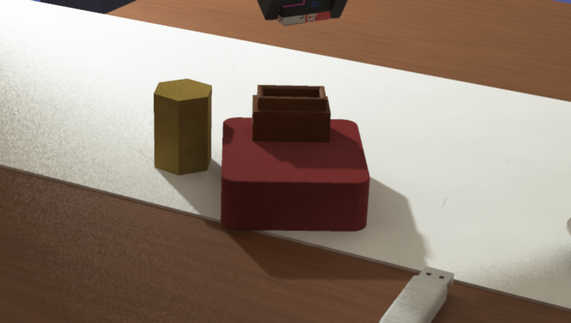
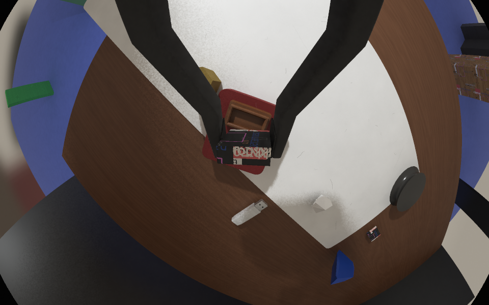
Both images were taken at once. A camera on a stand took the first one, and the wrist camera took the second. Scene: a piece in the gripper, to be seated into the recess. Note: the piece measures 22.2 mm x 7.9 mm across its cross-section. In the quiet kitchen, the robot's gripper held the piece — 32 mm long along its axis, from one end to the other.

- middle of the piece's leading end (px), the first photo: (303, 20)
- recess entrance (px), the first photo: (291, 91)
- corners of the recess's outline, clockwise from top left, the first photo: (262, 86), (319, 87), (320, 96), (263, 95)
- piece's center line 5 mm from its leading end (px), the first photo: (303, 9)
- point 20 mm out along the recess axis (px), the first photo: (293, 49)
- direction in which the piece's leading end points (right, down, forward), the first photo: [0.02, 0.91, 0.42]
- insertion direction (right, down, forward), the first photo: [-0.04, 0.91, 0.42]
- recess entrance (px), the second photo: (246, 121)
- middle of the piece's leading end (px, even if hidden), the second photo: (249, 136)
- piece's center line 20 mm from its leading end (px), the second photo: (246, 147)
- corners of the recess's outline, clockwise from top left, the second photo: (233, 108), (265, 120), (259, 133), (228, 122)
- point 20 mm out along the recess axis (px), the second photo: (245, 127)
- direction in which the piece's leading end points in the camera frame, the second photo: [0.11, -0.35, 0.93]
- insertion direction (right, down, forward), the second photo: [0.06, -0.37, 0.93]
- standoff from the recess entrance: 33.7 mm
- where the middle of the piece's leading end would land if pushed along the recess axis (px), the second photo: (250, 124)
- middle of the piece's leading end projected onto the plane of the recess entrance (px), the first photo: (300, 92)
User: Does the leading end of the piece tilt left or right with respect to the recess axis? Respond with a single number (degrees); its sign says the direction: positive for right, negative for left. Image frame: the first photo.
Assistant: +4
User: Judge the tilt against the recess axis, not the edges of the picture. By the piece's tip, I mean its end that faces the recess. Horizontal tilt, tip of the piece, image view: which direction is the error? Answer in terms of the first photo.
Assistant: Right
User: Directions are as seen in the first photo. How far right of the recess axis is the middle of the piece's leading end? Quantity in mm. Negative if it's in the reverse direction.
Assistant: +3.9
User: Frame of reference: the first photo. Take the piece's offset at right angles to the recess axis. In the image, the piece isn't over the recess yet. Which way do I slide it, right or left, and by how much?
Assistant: Left, 3.9 mm
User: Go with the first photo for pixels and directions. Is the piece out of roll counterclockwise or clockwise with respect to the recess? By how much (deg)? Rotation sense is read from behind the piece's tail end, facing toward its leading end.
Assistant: 19° counterclockwise
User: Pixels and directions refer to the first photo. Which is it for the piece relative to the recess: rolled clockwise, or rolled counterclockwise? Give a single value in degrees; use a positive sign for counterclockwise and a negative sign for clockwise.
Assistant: +19
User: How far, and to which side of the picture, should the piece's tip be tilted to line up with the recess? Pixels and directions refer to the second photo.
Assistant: 3° to the left
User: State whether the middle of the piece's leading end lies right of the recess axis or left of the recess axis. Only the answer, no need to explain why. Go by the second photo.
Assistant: right
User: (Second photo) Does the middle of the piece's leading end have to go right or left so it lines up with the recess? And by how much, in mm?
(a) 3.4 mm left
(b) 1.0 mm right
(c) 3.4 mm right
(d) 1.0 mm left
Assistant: a
